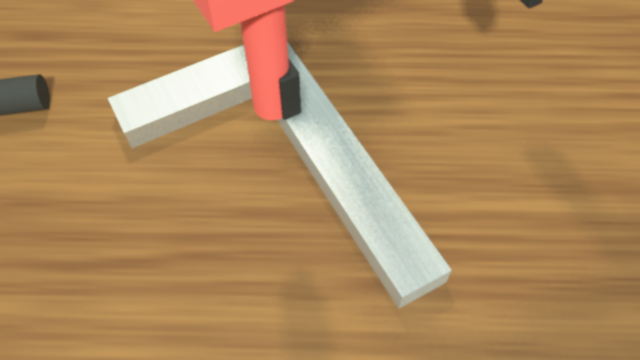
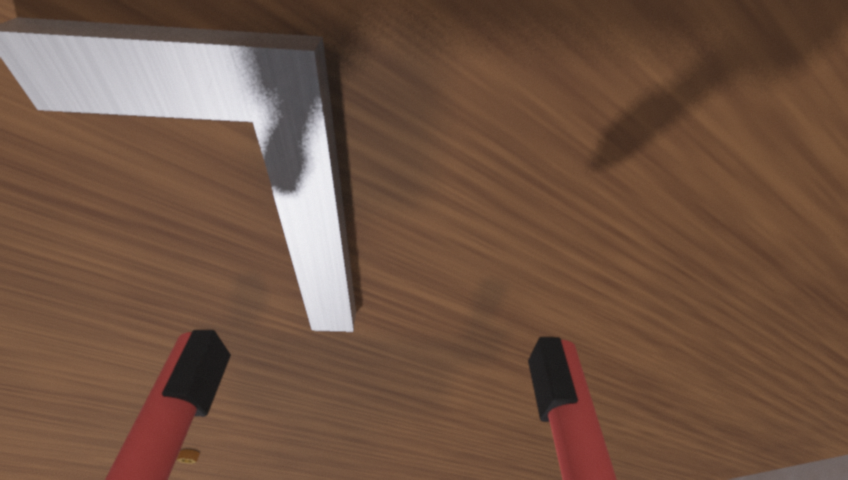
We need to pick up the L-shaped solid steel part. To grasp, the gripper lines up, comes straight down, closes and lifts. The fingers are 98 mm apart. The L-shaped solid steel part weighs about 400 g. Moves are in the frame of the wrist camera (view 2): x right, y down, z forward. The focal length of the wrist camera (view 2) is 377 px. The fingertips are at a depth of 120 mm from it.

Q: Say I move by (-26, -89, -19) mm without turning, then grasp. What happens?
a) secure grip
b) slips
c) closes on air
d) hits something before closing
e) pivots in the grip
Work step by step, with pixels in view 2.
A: Open fingertips: (86, 26) and (455, 41)
Their height above the table: 8 mm
Way in: a finger hits the L-shaped solid steel part at (72, 59).
Answer: d

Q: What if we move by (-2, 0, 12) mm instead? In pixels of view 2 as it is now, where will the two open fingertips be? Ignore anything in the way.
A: (236, 333) and (518, 339)

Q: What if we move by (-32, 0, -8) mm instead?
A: (103, 349) and (435, 356)

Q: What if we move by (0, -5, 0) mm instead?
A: (224, 327) and (532, 334)

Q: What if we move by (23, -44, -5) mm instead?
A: (292, 203) and (611, 212)
